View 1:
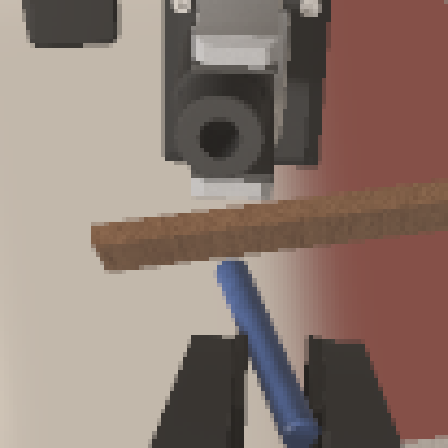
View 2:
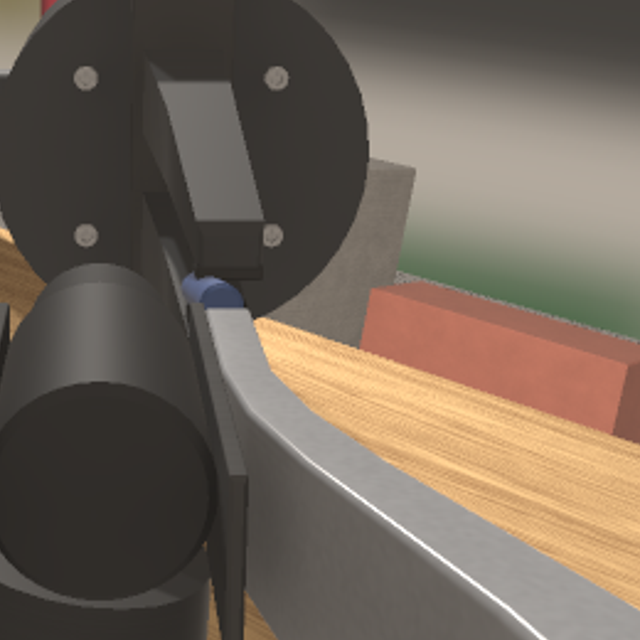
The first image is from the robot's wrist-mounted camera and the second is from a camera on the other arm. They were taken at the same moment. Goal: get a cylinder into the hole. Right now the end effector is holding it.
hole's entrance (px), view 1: (219, 139)
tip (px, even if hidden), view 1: (231, 270)
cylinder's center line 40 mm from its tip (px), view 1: (297, 426)
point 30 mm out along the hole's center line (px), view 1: (211, 227)
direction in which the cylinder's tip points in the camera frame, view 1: [-0.21, -0.61, 0.76]
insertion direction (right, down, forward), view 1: [0.03, -0.61, 0.79]
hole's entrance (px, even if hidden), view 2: (99, 330)
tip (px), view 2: (221, 305)
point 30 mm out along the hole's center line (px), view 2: (99, 252)
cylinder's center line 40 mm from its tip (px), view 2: (199, 289)
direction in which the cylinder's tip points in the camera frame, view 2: [-0.02, -0.01, -1.00]
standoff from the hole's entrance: 17.3 mm
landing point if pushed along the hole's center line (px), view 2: (237, 357)
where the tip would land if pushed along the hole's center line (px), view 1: (234, 218)
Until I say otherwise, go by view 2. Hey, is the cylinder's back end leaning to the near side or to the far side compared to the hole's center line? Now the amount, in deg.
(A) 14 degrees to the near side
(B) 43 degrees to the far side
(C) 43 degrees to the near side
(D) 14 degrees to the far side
D
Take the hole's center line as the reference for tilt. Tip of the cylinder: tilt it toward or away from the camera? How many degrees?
Away, 14°
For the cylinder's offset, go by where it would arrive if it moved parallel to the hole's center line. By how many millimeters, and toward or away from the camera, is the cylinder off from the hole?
5.1 mm away from the camera.
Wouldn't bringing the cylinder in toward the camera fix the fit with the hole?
Yes
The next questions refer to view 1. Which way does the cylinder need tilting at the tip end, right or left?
Right
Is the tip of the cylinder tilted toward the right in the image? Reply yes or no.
no
